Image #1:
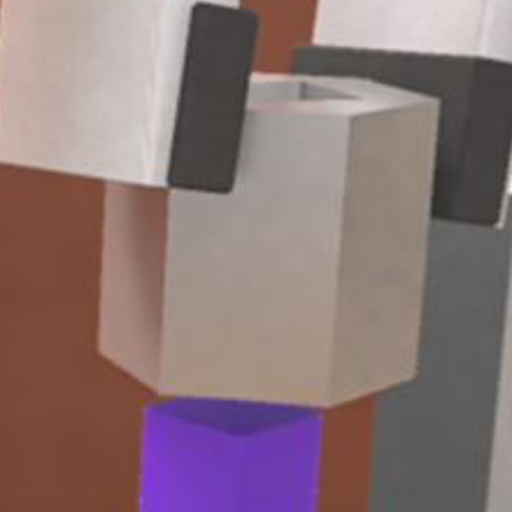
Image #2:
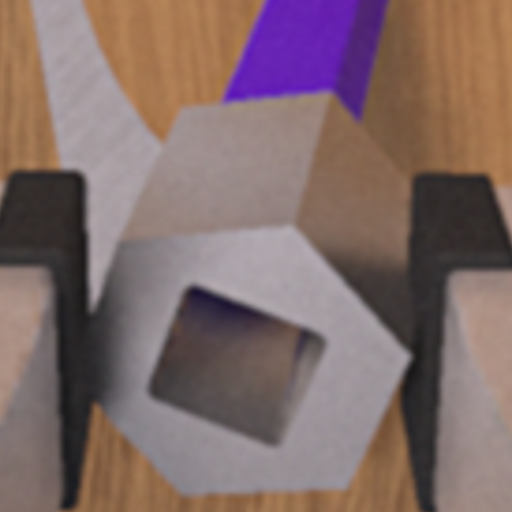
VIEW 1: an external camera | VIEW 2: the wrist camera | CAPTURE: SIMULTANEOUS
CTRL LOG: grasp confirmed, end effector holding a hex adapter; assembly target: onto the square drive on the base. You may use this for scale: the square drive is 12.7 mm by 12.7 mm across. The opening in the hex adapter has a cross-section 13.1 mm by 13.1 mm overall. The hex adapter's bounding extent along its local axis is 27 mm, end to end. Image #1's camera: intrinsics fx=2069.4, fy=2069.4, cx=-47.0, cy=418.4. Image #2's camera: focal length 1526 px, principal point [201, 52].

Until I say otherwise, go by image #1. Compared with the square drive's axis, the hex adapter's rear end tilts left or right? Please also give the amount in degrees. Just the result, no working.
0.0°
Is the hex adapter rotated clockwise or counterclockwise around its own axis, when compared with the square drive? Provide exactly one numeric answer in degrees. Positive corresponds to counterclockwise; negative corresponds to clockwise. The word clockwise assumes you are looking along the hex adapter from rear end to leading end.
-25.5
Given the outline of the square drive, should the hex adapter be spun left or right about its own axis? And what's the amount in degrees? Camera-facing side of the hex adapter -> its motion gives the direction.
right, 25.5°
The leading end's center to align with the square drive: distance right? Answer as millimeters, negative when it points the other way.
-2
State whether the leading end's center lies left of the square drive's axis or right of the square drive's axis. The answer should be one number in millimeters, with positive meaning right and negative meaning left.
+2
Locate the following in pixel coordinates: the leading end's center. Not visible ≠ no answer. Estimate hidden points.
[254, 365]
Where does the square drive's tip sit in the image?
[232, 410]
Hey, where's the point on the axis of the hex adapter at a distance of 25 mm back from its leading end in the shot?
[271, 109]
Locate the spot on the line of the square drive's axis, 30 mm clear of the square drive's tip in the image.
[251, 103]
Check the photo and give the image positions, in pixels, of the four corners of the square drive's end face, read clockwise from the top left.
[140, 407], [224, 386], [324, 413], [241, 437]
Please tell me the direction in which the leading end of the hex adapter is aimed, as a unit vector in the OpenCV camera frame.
[-0.02, 0.96, 0.28]
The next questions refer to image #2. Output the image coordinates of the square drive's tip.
[269, 187]
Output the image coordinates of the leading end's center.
[280, 215]
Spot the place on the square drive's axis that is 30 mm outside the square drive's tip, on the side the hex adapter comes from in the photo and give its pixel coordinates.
[216, 350]
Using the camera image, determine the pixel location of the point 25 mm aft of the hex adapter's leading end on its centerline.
[238, 356]
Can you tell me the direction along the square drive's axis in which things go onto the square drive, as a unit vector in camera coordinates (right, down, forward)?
[0.20, -0.40, 0.90]
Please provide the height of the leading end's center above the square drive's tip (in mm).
4 mm
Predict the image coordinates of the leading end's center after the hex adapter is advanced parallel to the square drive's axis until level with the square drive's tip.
[286, 195]
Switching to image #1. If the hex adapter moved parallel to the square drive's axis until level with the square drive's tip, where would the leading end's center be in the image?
[251, 409]
